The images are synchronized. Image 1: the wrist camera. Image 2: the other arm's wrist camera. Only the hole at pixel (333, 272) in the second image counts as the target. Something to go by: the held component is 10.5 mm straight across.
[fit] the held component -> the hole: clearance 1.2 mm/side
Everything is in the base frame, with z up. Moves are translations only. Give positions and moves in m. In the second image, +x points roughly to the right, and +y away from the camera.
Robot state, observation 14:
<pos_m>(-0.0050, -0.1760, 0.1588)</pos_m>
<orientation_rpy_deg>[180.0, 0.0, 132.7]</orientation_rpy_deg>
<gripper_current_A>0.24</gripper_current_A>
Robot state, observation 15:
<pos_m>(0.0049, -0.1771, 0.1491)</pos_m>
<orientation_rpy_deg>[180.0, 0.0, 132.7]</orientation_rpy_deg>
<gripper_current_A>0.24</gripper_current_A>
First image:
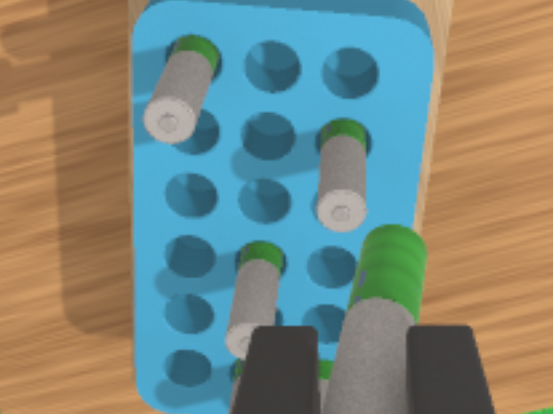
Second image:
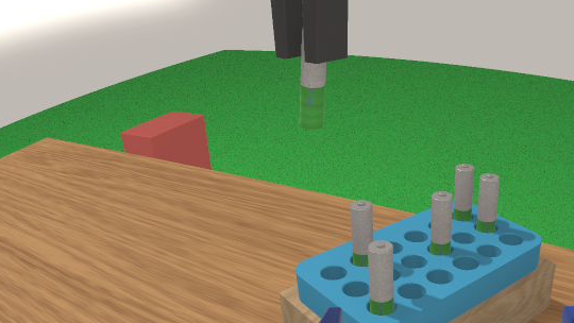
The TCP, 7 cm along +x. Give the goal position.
(0.0749, -0.1771, 0.1491)
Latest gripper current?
0.24 A
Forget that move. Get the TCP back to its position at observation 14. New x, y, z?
(-0.0050, -0.1760, 0.1588)
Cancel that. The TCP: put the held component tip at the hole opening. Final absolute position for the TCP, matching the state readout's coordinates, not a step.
(0.0108, -0.1820, 0.0770)
